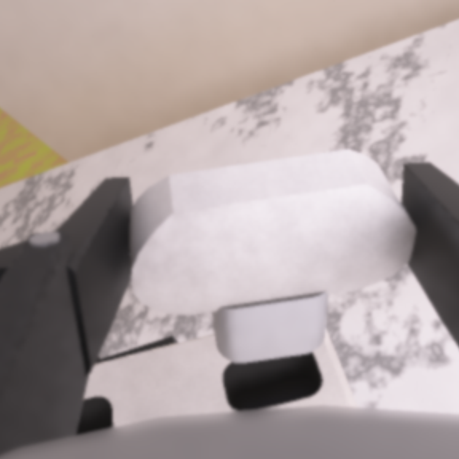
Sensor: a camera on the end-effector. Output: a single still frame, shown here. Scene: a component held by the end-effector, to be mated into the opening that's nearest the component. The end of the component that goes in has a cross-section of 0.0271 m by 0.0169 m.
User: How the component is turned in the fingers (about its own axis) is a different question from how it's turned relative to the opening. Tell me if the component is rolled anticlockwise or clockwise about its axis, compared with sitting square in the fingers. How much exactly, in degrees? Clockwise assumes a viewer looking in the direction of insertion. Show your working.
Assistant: Across its leading end, its midline runs from (217, 338) to (318, 323)
Square in the fingers, that would run from (217, 332) to (319, 330)
So it's rolled about 9° anticlockwise
Answer: 9° anticlockwise
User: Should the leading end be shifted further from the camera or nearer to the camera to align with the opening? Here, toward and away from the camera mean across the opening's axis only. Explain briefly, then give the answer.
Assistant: Leading end at (268, 331), opening at (271, 377)
Gap along the axis ≈ 23.4 mm
Pushed straight in, it lands at (278, 379)
Its miss has a component of 2.7 px nearer to the camera
Scale that way ≈ 3.2 px/mm
Offset = 2.7 / 3.2 = 0.8 mm
Answer: further
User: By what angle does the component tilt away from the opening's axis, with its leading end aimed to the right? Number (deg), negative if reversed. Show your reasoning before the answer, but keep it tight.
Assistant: Leading end at (268, 331)
30 mm back along its center line: (266, 248)
If it were straight, that would be at (250, 252)
The difference has a component of 16.0 px to the right
At about 4.61 px/mm, that's 16.0 / 4.61 = 3.5 mm
Its rear end leans asin(3.5 / 30) = 7° that way, so its leading end points to the left
Answer: -7
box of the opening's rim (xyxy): [222, 345, 323, 413]
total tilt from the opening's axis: 7°
